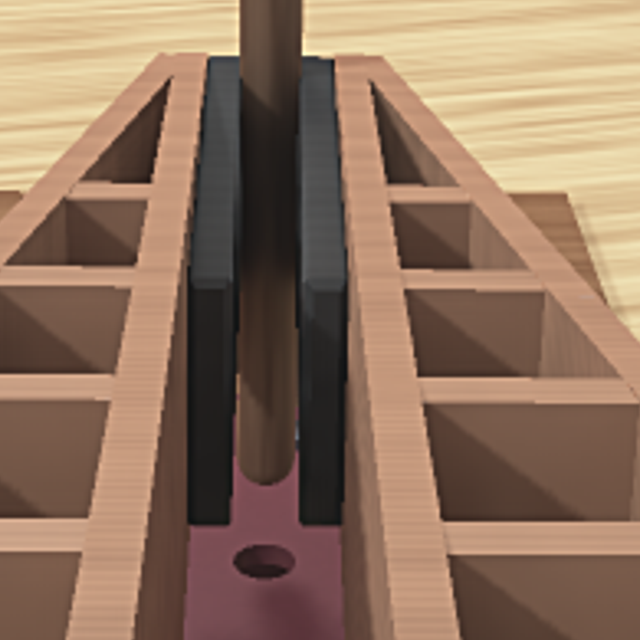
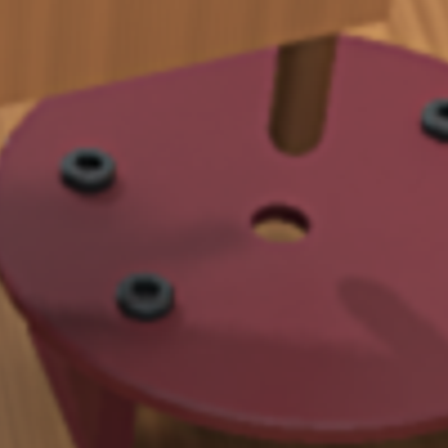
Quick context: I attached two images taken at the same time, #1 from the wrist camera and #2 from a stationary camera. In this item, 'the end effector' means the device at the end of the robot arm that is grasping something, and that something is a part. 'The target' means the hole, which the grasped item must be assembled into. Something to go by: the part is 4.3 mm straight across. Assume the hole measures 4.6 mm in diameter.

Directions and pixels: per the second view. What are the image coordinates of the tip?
(292, 150)

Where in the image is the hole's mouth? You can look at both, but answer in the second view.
(280, 223)

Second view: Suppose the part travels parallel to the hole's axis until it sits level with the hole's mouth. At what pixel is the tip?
(282, 223)

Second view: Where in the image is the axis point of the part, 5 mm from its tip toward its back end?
(300, 94)

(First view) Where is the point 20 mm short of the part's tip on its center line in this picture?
(268, 232)

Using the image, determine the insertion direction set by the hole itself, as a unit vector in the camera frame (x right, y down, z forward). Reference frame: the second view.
[-0.02, 0.63, 0.77]

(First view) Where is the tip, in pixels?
(265, 481)

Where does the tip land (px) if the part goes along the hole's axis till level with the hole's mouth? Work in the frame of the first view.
(264, 560)

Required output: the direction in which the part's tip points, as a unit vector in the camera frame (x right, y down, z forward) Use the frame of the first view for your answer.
[-0.02, 0.93, 0.35]

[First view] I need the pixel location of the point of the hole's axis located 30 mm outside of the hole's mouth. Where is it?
(268, 190)

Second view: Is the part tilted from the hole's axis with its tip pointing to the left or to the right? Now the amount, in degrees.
0.0°

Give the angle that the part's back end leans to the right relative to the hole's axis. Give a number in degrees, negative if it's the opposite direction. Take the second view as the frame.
0.0

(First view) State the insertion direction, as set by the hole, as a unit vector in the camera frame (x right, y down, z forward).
[-0.02, 0.93, 0.35]

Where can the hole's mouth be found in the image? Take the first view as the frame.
(264, 561)

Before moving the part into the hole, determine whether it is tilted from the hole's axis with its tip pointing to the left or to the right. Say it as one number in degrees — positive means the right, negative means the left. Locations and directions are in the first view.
0.0
